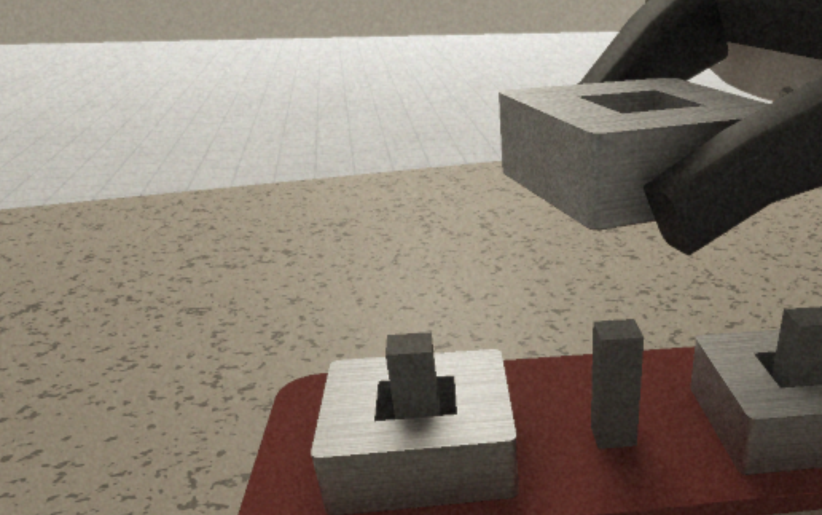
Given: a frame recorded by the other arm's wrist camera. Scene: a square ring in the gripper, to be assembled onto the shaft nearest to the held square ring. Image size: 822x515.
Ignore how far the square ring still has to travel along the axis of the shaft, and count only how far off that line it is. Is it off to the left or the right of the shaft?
right
